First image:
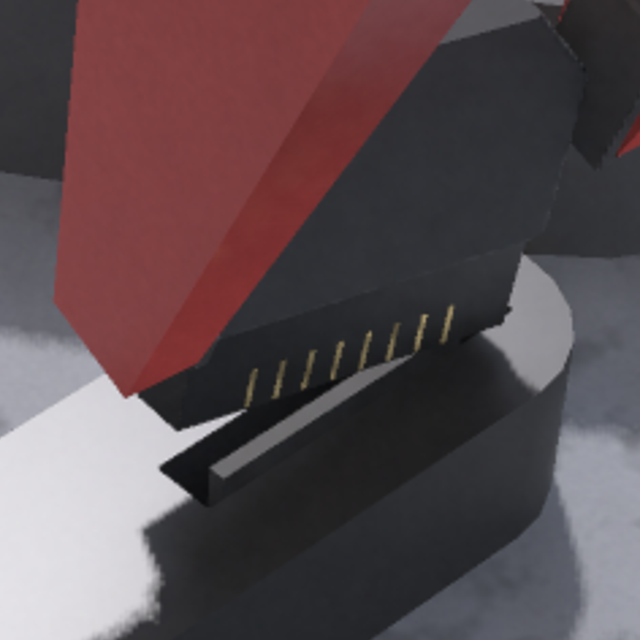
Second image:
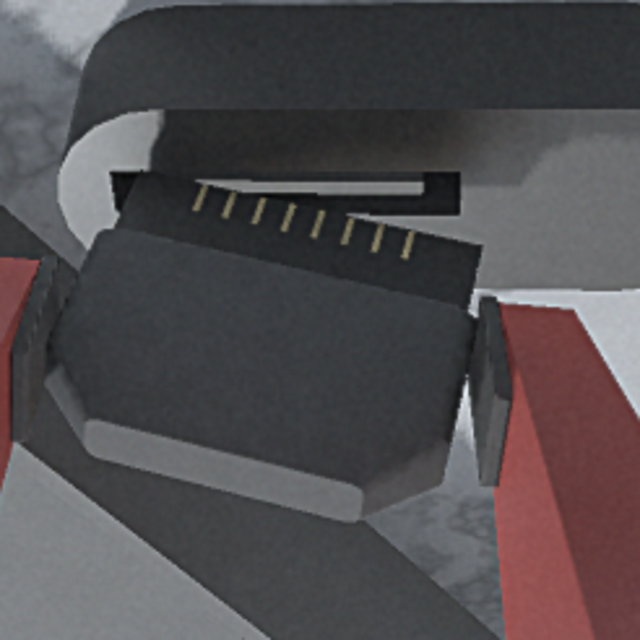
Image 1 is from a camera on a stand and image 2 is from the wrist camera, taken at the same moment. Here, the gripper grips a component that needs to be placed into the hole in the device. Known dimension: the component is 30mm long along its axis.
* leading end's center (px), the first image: (323, 361)
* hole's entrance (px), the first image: (339, 387)
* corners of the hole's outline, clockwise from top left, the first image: (155, 467), (460, 273), (514, 309), (208, 509)
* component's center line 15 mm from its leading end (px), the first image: (362, 198)
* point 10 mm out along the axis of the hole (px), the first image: (347, 292)
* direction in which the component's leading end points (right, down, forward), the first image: [-0.09, 0.84, 0.53]
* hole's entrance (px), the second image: (284, 192)
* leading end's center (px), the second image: (307, 223)
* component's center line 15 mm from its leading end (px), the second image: (266, 340)
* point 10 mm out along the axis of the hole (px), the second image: (278, 267)
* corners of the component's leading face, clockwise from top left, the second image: (140, 167), (483, 243), (476, 280), (140, 203)
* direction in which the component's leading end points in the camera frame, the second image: [0.29, -0.68, 0.67]
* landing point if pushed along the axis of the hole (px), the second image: (309, 190)
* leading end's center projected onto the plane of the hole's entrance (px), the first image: (320, 403)
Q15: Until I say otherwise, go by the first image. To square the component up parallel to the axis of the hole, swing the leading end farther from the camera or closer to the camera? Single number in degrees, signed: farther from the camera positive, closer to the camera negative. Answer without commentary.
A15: 9
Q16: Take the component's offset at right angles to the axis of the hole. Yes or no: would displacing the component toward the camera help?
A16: No
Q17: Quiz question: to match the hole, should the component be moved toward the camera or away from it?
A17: Away from it
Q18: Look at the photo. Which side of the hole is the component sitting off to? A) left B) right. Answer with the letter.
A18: A
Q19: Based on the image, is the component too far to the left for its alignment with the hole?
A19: Yes
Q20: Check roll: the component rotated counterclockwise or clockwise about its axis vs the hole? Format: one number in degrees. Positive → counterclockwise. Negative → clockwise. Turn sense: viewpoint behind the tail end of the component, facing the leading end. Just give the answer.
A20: -6
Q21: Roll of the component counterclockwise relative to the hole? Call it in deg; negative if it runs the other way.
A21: -6
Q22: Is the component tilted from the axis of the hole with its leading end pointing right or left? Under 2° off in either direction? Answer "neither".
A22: left
